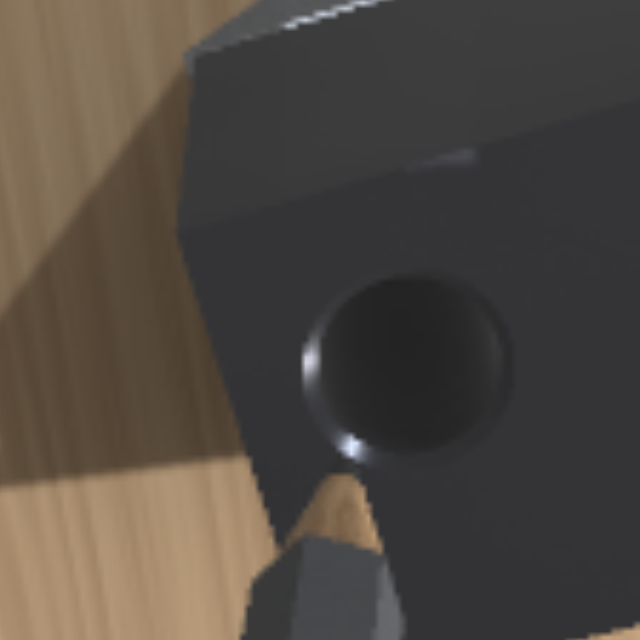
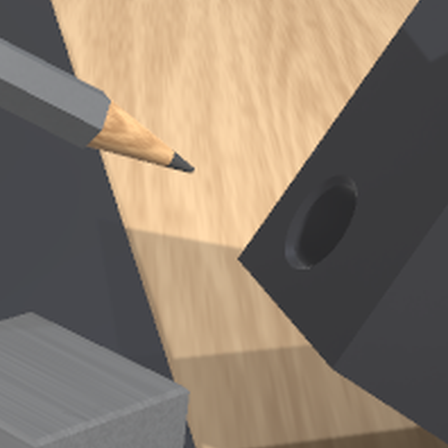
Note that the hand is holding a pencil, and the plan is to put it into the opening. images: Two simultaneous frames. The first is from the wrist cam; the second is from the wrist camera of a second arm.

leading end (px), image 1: (345, 461)
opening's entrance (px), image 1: (408, 372)
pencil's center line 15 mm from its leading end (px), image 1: (330, 579)
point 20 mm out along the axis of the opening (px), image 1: (425, 488)
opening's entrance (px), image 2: (320, 221)
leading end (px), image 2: (192, 170)
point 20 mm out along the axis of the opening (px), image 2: (214, 150)
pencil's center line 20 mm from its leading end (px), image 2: (77, 111)
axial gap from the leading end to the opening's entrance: 20 mm
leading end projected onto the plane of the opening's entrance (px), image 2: (295, 239)
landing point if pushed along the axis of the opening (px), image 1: (337, 349)
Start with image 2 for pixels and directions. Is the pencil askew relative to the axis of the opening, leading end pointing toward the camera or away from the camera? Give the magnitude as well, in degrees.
1° away
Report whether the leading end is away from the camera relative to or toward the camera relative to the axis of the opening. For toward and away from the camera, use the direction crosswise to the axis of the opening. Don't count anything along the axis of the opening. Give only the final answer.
away
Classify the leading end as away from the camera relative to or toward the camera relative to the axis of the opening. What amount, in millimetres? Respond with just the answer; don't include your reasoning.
3 mm away
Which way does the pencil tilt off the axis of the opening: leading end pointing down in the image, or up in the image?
up
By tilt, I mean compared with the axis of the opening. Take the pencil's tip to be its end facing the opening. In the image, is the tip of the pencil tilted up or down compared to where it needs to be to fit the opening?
up
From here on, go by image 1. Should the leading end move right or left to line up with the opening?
right
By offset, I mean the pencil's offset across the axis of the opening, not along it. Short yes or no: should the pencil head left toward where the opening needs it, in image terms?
No
